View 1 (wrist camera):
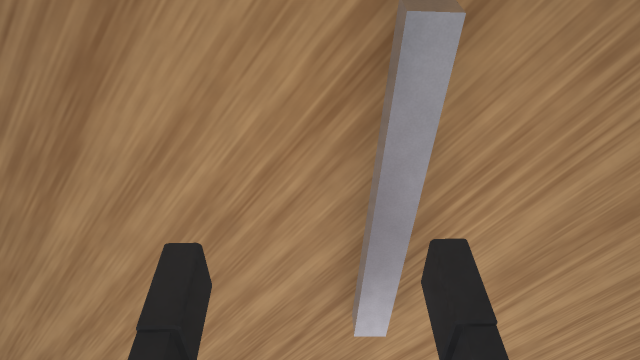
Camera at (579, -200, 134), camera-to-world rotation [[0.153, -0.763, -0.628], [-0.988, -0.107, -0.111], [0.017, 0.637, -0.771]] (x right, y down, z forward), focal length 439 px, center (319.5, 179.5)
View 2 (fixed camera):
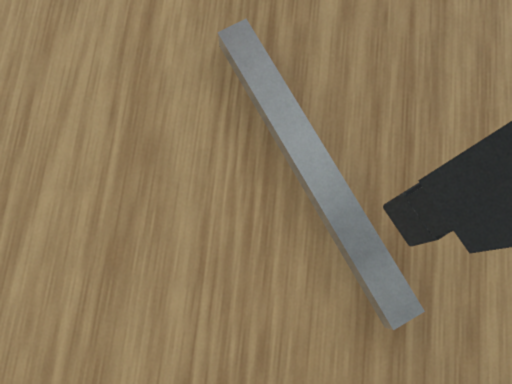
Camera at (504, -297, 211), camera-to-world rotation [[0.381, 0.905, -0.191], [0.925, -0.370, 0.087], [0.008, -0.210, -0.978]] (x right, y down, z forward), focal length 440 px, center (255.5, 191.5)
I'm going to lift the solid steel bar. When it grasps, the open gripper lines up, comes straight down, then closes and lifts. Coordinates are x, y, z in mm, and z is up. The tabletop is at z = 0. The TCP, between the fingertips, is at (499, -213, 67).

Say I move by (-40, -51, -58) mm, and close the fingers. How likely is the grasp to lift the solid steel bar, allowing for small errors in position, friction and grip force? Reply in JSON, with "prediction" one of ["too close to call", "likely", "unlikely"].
{"prediction": "likely"}

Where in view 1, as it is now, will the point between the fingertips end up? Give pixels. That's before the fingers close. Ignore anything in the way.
(423, 224)
